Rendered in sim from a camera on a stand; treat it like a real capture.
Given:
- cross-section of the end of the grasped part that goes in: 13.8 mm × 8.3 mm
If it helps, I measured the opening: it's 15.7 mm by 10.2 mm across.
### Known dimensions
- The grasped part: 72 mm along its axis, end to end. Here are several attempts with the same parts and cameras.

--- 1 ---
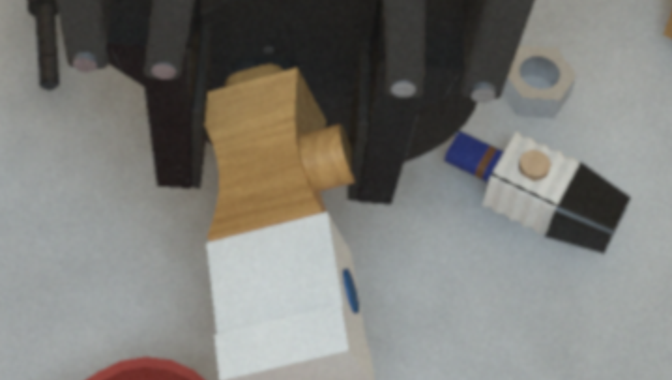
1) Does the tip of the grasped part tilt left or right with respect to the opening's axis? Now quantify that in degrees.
left, 11°

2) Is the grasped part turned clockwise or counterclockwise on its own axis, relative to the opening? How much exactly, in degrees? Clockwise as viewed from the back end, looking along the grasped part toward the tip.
counterclockwise, 19°

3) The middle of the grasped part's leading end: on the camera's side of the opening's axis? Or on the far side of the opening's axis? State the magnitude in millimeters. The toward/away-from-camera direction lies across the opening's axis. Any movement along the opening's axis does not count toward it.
camera's side, 0.4 mm
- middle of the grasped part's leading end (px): (255, 78)
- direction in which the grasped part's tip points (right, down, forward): [-0.11, -0.80, 0.59]

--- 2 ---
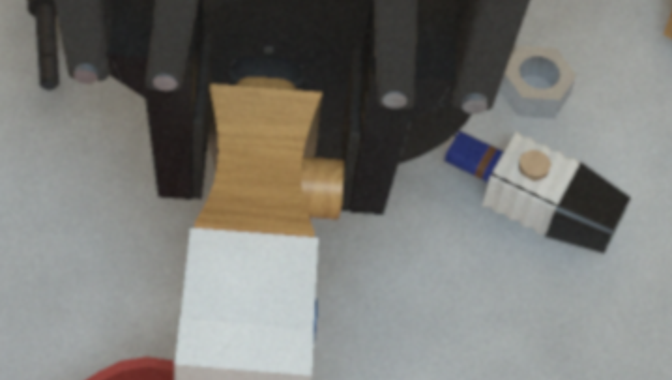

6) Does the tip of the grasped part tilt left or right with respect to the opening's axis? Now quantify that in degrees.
0°

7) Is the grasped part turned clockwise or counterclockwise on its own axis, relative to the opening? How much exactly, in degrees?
0°

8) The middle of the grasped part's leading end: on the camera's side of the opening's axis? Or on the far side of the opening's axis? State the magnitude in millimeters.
0.0 mm
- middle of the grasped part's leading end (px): (265, 88)
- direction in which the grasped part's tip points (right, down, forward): [0.08, -0.78, 0.62]

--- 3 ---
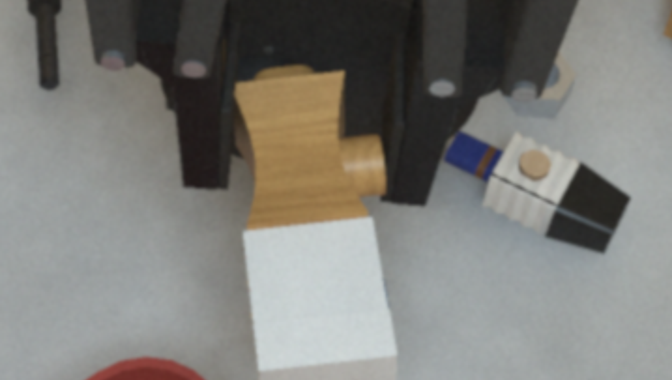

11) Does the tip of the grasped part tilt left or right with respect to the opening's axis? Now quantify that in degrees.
left, 10°

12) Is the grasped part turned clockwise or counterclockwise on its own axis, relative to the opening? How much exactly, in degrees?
counterclockwise, 4°

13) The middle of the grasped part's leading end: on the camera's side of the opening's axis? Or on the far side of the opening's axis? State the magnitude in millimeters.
camera's side, 5.9 mm
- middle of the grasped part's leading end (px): (284, 77)
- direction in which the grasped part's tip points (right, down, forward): [-0.09, -0.79, 0.61]

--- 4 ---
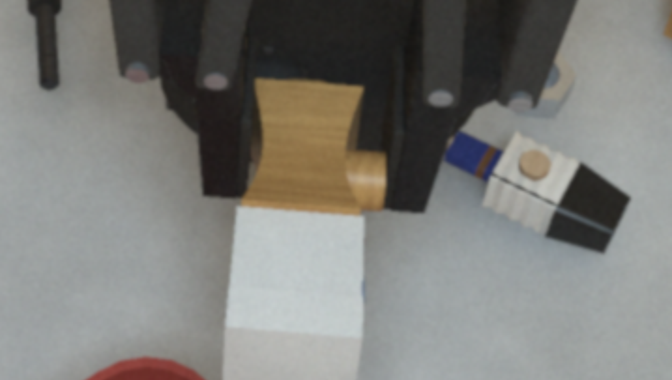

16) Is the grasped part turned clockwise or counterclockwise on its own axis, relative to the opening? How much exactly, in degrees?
0°

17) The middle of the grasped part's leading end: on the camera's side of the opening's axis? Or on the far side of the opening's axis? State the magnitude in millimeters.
far side, 5.1 mm
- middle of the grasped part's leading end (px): (306, 92)
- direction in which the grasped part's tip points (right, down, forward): [0.08, -0.69, 0.72]

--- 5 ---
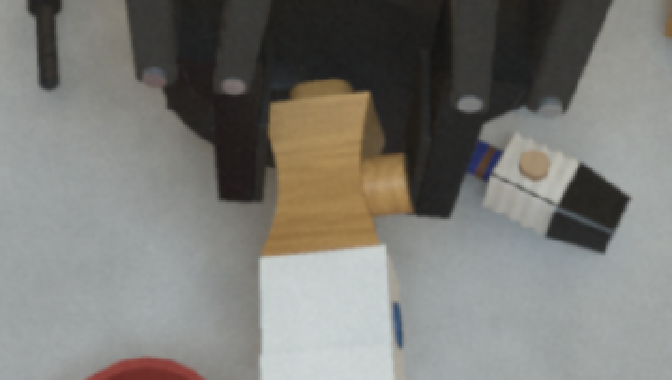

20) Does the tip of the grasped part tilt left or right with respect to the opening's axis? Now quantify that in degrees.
left, 5°

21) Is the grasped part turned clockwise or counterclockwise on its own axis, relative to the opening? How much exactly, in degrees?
counterclockwise, 14°

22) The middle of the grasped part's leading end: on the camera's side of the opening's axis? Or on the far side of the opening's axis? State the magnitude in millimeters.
camera's side, 1.2 mm
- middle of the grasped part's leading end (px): (320, 90)
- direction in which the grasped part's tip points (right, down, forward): [-0.01, -0.85, 0.53]

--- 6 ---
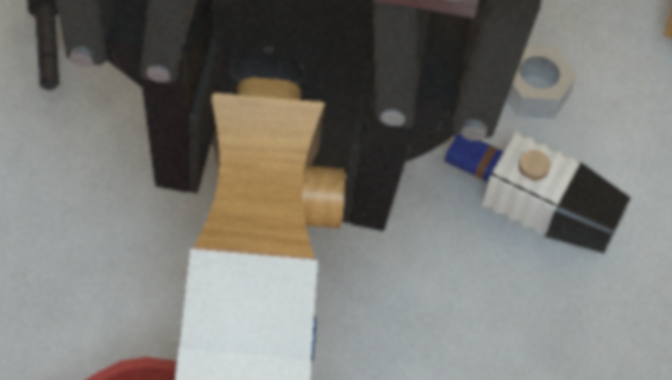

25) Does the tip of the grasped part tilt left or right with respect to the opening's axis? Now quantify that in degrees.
right, 1°

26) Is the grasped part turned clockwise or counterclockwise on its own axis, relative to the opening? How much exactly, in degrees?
0°

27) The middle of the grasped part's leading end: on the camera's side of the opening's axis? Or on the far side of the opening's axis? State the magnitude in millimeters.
camera's side, 3.1 mm
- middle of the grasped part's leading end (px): (269, 87)
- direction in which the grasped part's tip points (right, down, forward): [0.09, -0.87, 0.48]

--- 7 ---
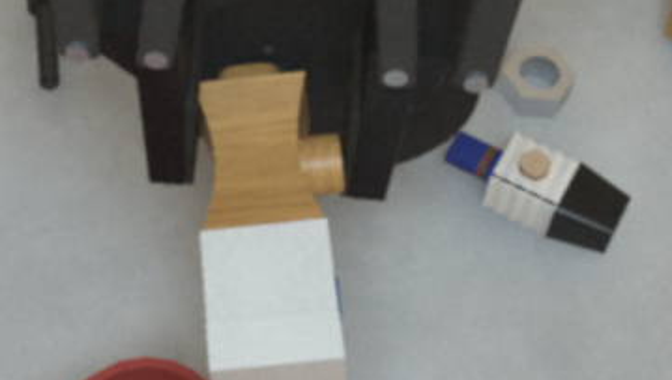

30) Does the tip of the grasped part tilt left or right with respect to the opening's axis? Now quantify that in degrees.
left, 9°

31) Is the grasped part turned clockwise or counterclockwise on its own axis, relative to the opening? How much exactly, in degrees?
counterclockwise, 6°

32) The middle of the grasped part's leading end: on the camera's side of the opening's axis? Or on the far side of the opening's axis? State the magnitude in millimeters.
camera's side, 1.8 mm
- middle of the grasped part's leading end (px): (249, 74)
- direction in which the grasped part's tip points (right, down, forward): [-0.07, -0.81, 0.58]

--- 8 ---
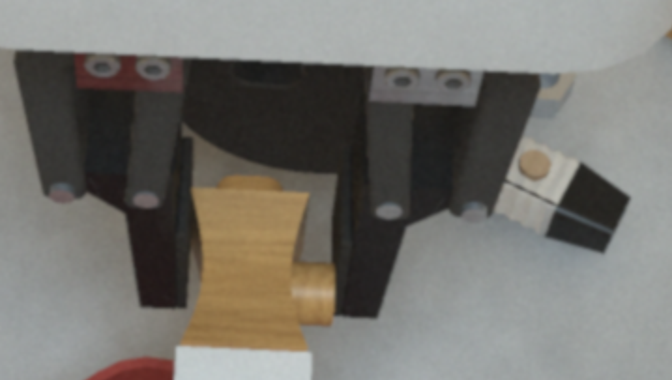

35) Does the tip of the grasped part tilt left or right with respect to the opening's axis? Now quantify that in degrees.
left, 2°

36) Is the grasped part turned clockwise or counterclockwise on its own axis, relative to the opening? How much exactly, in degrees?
0°

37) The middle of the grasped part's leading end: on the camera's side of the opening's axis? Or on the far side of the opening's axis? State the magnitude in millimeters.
camera's side, 0.8 mm
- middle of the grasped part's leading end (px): (249, 186)
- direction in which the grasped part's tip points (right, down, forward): [0.04, -0.78, 0.62]
